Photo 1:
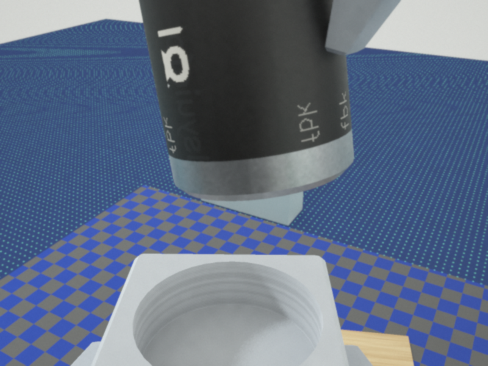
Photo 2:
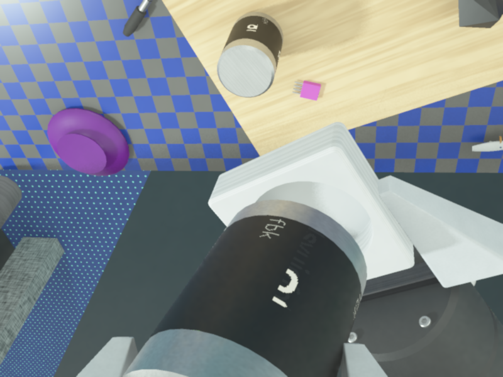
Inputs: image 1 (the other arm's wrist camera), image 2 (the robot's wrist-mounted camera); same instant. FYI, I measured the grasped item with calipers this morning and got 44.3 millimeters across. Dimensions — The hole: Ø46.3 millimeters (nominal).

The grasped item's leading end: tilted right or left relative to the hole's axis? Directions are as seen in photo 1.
Right
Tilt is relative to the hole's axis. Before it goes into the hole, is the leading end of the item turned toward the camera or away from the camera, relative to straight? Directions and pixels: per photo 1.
toward
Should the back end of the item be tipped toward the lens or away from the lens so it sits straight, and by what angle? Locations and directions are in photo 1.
Toward the lens, 8°
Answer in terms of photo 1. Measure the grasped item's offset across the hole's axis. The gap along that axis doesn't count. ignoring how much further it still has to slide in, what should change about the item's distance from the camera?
make it closer
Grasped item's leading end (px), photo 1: (263, 173)
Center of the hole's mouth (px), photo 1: (228, 314)
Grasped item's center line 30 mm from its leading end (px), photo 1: (246, 49)
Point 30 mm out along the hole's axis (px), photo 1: (225, 205)
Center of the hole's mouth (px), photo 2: (309, 230)
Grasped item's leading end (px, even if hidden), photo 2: (295, 255)
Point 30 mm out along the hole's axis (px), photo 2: (299, 293)
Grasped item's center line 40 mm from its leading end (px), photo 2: (242, 362)
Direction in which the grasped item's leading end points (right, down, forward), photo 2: [0.38, -0.56, 0.73]
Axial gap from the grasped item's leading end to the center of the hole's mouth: 30.8 mm
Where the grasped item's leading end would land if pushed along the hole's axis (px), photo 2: (307, 192)
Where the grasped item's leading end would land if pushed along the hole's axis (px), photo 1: (262, 276)
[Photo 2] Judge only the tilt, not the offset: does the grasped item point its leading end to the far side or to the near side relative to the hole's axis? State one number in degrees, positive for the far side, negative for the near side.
1
